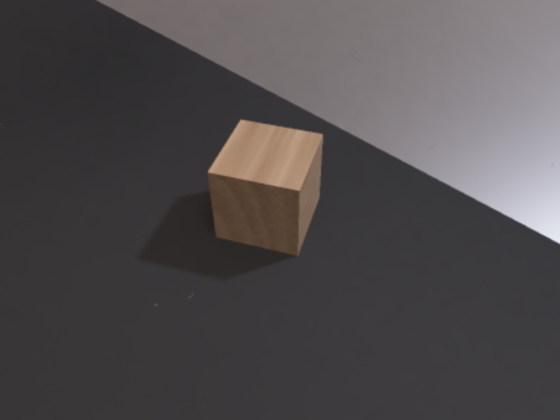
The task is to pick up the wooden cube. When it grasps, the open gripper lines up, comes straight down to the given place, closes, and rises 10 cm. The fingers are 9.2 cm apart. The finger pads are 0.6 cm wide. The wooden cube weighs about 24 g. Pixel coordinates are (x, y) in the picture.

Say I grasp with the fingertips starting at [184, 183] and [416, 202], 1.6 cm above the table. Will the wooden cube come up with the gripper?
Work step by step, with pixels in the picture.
Way in: clear.
The fingers overlap it by 1.8 cm from their tips.
Width at the pads: 3.4 cm
Once gripped, the pads press on it head-on.
Weight: about 24 g
Center of mass: [268, 186], 0.2 cm horizontally from the middle of where it's gripped
The pads can hold that.
Answer: Yes.
